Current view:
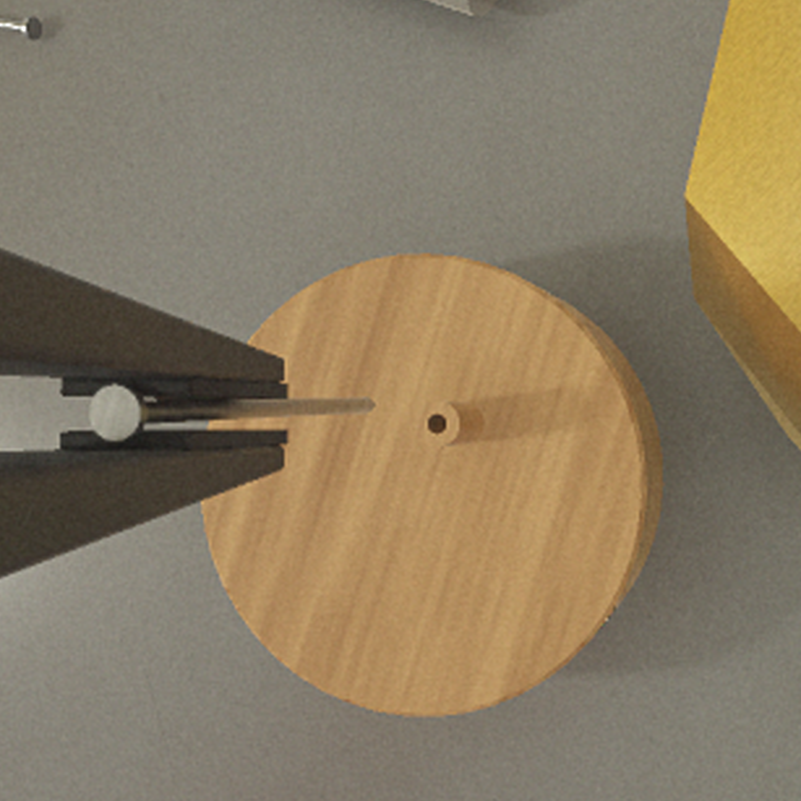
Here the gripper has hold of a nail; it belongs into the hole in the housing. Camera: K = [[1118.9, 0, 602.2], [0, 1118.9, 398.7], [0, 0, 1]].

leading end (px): (375,404)
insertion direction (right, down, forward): [0.15, 0.01, 0.99]
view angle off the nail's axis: 21 degrees
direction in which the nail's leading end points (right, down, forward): [0.17, -0.01, 0.99]
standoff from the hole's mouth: 15.1 mm
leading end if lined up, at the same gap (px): (400,424)
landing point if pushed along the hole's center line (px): (413,405)
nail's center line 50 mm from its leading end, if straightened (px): (159,399)
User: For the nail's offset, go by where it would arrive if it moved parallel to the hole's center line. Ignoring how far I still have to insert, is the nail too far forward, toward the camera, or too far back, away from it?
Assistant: It's too far back.
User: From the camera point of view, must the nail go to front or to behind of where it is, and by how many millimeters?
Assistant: To front, 3.3 mm
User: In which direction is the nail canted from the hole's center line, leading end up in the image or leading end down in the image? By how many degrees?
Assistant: up, 1 degree
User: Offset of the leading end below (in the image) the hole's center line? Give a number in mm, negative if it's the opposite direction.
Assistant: -2.5
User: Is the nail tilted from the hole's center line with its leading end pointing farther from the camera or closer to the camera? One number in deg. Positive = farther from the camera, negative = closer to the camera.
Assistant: -1
